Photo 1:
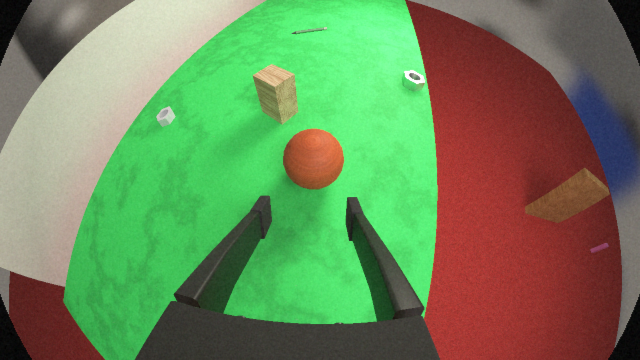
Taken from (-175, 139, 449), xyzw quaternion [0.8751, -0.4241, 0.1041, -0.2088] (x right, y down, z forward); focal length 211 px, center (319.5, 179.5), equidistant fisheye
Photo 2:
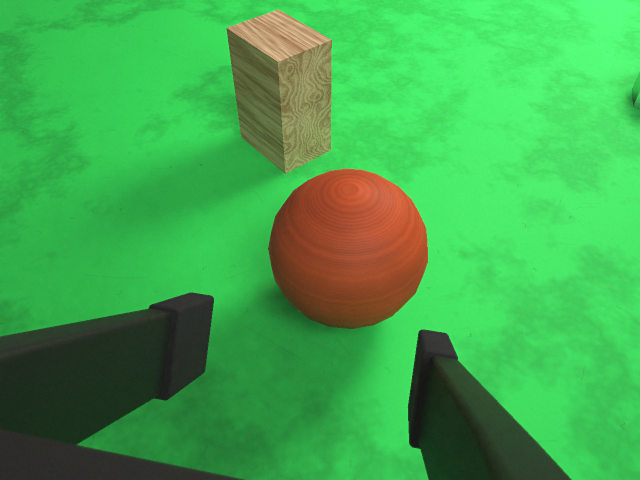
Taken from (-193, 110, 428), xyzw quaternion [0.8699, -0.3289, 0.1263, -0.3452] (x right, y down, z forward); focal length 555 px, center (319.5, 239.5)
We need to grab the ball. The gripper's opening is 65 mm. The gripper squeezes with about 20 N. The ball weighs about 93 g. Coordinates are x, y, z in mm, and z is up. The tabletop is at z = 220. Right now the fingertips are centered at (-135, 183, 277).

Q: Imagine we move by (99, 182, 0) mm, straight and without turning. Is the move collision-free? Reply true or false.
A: false

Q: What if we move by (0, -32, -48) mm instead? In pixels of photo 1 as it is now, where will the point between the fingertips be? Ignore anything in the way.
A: (334, 242)

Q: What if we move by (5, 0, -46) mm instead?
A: (313, 220)
